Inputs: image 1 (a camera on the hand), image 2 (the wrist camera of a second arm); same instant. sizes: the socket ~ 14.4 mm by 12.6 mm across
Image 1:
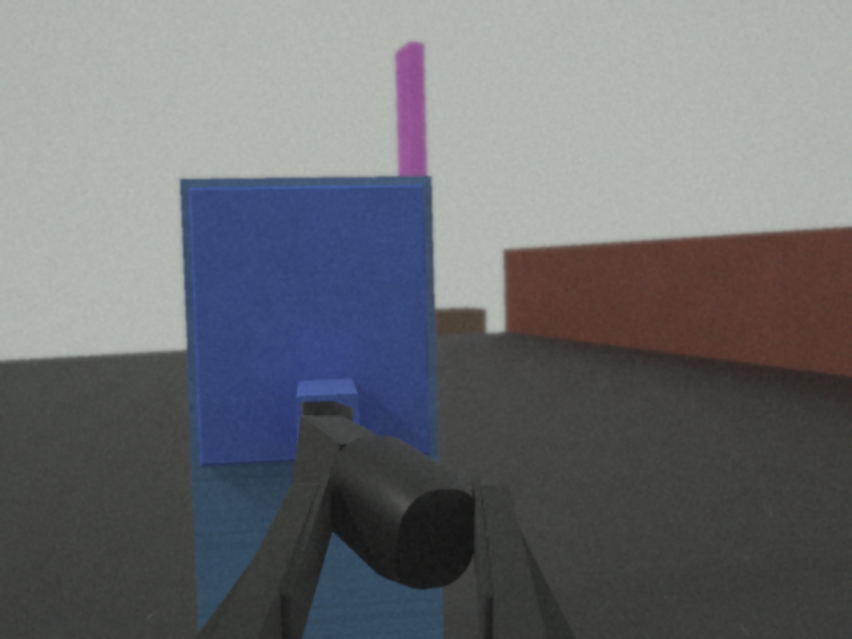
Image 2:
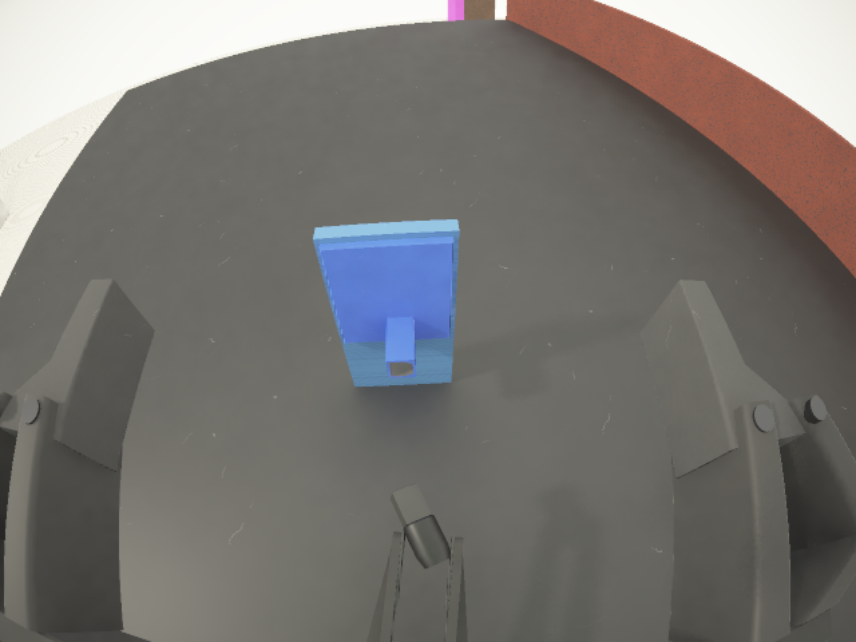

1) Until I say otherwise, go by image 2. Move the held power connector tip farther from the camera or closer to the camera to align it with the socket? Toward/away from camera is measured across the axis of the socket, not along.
Farther
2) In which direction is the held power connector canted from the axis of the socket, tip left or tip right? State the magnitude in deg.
Left, 22 deg
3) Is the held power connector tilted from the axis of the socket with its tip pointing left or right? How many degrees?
Left, 22 deg
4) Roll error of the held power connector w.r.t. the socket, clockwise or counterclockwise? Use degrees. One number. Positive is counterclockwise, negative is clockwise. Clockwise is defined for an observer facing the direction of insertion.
-8
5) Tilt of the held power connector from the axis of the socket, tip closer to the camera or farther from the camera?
Closer
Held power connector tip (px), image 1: [328, 456]
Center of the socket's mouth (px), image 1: [328, 429]
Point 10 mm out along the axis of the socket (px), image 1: [328, 437]
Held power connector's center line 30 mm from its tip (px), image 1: [414, 521]
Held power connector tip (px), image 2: [403, 490]
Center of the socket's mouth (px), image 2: [401, 369]
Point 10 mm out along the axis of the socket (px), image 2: [401, 385]
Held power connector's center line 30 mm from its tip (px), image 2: [431, 550]
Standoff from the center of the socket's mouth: 7.0 cm
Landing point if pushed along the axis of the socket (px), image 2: [399, 360]
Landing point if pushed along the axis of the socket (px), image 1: [325, 395]
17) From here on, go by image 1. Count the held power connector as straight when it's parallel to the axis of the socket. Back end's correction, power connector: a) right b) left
b
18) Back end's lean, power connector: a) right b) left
a
